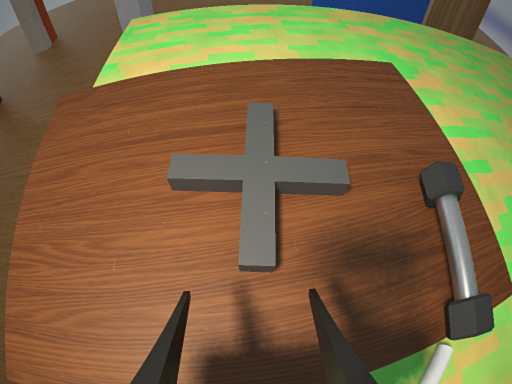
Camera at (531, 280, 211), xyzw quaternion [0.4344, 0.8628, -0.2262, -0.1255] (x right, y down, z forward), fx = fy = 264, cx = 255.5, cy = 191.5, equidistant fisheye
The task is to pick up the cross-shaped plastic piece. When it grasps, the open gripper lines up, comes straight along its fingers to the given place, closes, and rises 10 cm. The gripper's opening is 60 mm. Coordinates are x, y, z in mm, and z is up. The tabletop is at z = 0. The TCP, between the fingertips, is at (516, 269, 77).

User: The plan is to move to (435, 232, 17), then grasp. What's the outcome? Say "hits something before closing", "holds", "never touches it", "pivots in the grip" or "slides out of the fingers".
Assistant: holds
